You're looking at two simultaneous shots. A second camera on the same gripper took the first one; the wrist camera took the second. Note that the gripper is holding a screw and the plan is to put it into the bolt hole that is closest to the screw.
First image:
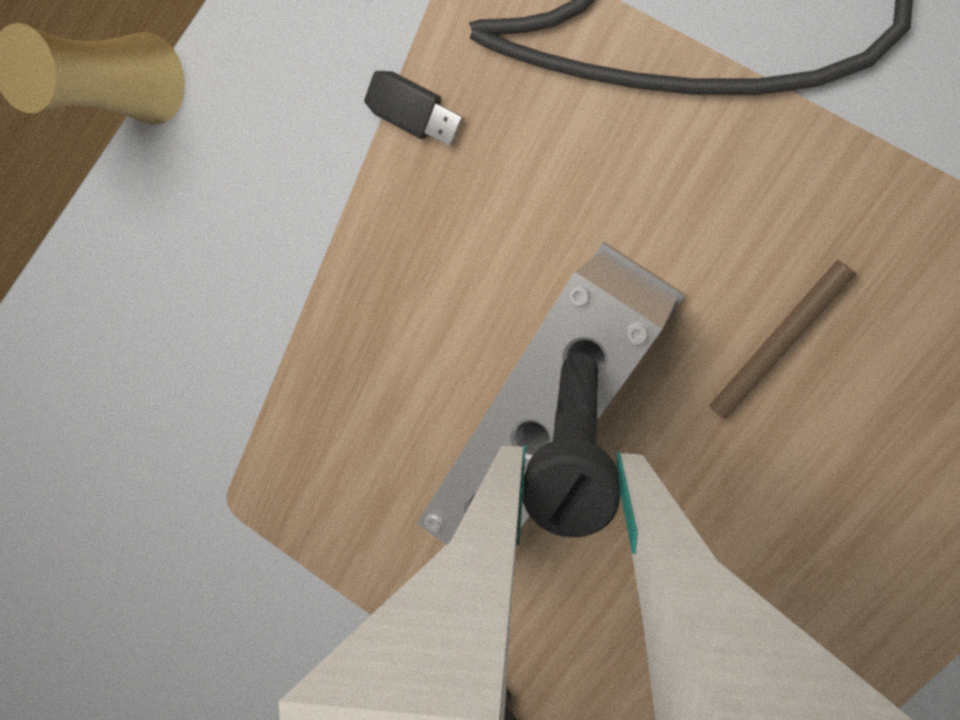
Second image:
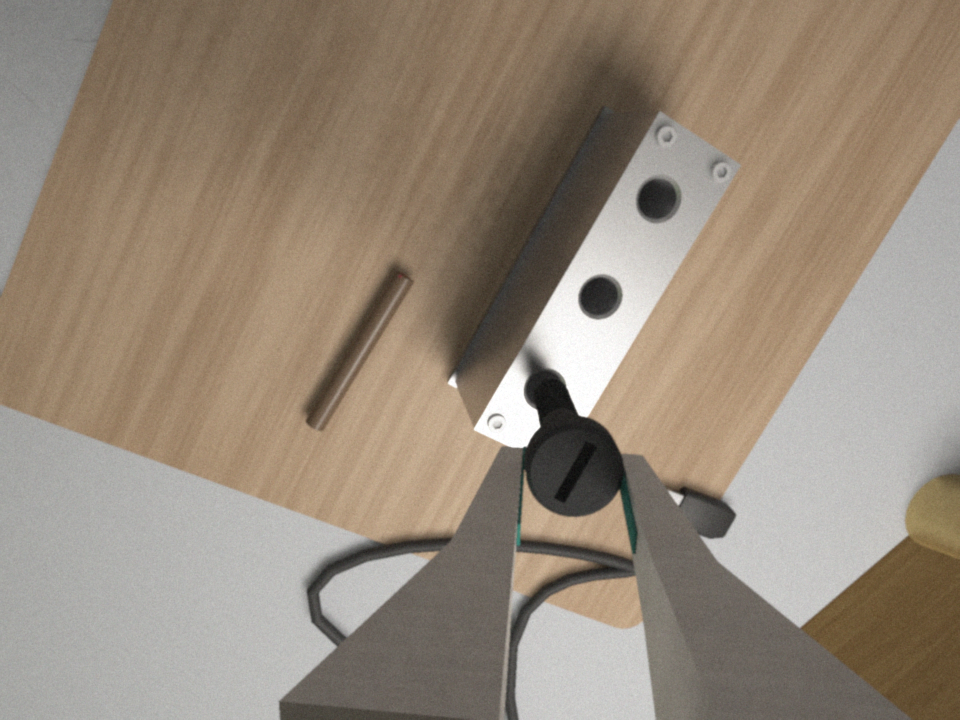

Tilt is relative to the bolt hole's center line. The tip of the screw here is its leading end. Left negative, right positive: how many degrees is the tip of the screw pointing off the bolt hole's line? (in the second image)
10.9°
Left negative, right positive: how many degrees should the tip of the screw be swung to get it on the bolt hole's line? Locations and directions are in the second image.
-10.9°
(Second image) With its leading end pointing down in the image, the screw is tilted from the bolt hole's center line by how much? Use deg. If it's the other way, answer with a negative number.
+6.6
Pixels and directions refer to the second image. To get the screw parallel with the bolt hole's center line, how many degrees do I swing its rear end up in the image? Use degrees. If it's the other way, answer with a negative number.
-6.6
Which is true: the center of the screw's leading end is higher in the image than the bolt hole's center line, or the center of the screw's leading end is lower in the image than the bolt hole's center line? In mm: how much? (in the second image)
Higher, 1.0 mm
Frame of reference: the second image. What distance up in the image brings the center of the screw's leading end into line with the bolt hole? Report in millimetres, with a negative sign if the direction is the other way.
-1.0
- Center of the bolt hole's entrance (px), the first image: [585, 359]
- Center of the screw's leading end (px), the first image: [579, 369]
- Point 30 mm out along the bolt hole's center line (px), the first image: [563, 387]
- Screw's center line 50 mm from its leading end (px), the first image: [573, 447]
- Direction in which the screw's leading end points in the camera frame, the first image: [0.16, -0.39, 0.91]
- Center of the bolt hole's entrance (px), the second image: [545, 390]
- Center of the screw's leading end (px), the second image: [551, 395]
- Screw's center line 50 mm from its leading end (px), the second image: [565, 440]
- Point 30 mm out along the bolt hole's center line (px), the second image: [570, 423]
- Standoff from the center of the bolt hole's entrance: 7.9 mm
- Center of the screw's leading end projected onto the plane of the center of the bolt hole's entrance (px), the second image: [545, 387]
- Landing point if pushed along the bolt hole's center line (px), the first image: [584, 362]
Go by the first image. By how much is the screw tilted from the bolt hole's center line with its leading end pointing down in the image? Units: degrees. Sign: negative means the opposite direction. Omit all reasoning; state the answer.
-6.6
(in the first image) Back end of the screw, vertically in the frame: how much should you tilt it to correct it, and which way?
6.6°, up
